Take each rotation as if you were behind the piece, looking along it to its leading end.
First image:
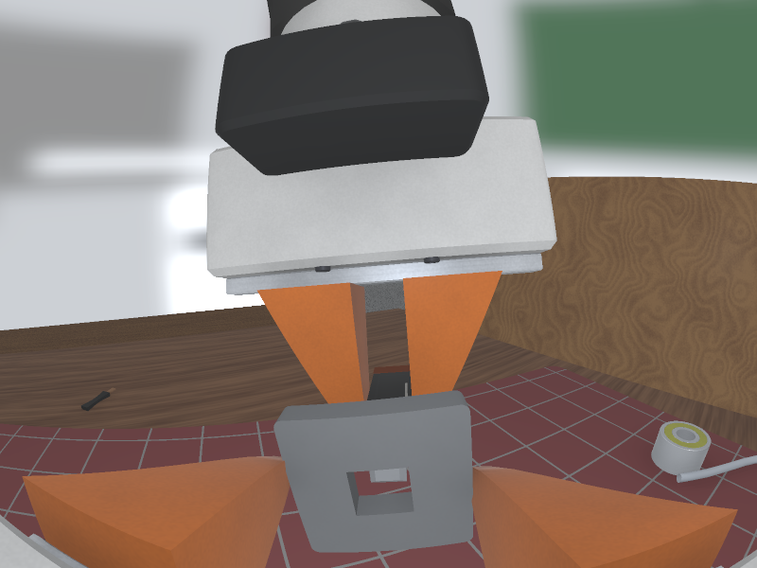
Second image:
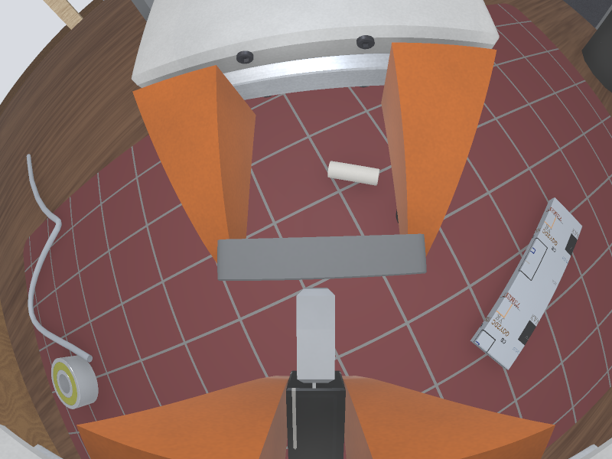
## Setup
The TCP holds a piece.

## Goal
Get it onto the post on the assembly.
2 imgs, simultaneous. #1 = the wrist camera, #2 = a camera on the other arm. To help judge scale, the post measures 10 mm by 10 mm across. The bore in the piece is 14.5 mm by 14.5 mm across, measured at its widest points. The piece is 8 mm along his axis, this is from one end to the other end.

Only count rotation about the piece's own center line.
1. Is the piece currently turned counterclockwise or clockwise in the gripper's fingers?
counterclockwise

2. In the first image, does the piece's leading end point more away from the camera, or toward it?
away

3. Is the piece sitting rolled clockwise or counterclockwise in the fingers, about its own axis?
counterclockwise
